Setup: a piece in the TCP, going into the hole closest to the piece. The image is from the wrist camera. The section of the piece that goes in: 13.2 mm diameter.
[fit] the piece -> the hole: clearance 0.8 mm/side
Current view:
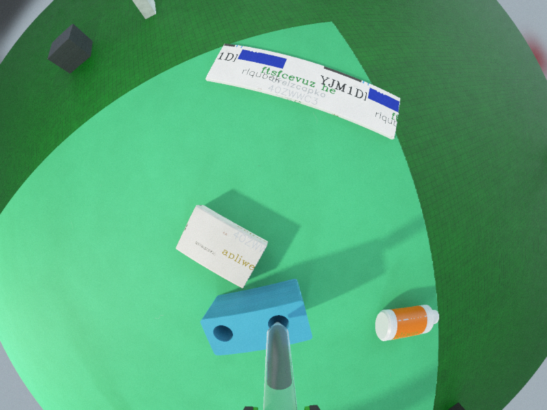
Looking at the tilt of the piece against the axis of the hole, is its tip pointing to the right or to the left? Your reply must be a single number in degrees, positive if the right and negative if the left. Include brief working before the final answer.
Tip at (277, 324)
50 mm back along its center line: (279, 375)
If it were straight, that would be at (278, 375)
The difference has a component of 1.2 px to the right
At about 2.18 px/mm, that's 1.2 / 2.18 = 0.6 mm
Its tail end leans asin(0.6 / 50) = 1° that way, so its tip points to the left
Final answer: -1
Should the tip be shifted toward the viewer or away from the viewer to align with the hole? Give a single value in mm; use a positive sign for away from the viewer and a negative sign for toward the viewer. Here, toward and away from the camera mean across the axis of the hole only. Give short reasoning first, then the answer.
Tip at (277, 324), hole at (278, 324)
Gap along the axis ≈ 5.2 mm
Pushed straight in, it lands at (277, 320)
Its miss has a component of 3.7 px toward the viewer
Scale that way ≈ 1.2 px/mm
Offset = 3.7 / 1.2 = 3.1 mm
Final answer: 3.1
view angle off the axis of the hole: 31 deg
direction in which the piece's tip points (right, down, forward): [0.00, 0.00, 1.00]
